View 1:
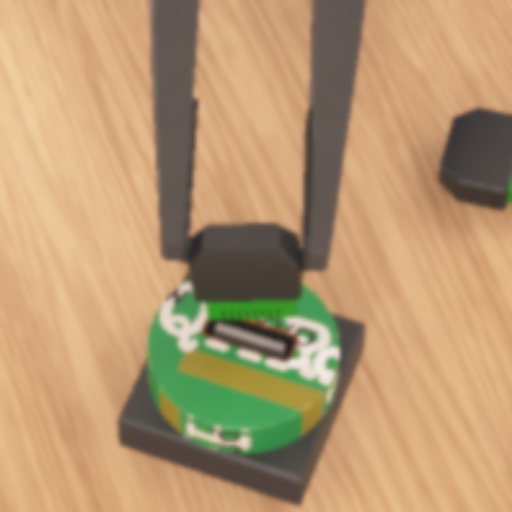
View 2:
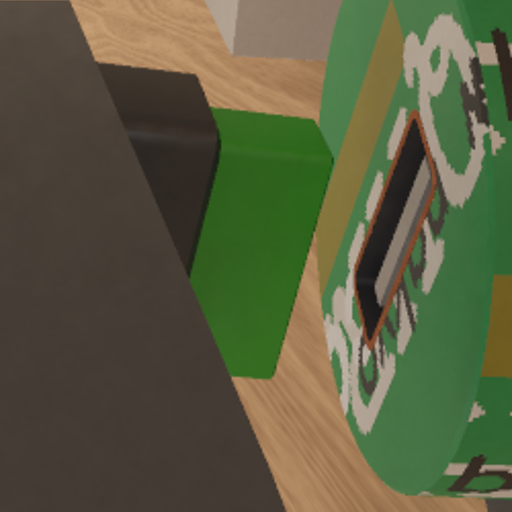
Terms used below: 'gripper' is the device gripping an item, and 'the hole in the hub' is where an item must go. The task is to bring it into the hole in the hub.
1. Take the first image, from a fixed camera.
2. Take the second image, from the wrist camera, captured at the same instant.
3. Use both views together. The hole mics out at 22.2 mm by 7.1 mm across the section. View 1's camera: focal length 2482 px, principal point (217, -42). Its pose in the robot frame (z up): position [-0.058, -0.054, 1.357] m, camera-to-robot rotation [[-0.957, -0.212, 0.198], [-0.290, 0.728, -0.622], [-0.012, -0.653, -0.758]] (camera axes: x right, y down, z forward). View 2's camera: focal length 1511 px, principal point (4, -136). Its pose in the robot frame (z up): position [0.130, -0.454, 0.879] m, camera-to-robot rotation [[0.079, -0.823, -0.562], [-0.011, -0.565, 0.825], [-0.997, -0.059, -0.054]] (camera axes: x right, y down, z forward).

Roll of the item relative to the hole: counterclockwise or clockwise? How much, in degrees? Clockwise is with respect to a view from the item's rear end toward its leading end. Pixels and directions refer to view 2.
counterclockwise, 18.5 deg
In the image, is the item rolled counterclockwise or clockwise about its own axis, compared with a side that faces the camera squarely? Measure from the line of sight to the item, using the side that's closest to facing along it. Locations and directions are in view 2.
clockwise
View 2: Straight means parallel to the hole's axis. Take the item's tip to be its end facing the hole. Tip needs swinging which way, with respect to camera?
Toward the camera.
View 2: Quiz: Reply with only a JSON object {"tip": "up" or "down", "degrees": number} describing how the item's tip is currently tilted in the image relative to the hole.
{"tip": "down", "degrees": 3.4}
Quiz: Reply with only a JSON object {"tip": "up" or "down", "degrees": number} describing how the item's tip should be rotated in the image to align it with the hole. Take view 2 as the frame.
{"tip": "up", "degrees": 3.4}
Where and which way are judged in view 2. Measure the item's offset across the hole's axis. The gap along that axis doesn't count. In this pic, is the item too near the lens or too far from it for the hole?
Too near
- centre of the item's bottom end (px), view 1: (252, 308)
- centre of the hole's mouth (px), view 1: (249, 335)
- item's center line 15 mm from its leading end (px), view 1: (246, 271)
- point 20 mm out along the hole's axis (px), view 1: (249, 290)
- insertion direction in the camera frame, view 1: [0.01, 0.65, 0.76]
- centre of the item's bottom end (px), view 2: (293, 250)
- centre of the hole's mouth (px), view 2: (391, 233)
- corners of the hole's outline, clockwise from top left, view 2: (415, 113), (435, 181), (369, 346), (354, 278)
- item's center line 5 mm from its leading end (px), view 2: (235, 244)
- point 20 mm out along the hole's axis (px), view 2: (157, 222)
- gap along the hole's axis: 8.8 mm
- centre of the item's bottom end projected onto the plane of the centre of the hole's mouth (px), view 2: (397, 255)
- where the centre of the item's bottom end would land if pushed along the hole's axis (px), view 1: (252, 327)
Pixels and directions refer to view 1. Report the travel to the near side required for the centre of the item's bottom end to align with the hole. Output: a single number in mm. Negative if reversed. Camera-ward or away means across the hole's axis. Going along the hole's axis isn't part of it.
2.3
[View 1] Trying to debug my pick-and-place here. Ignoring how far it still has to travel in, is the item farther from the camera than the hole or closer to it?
Farther
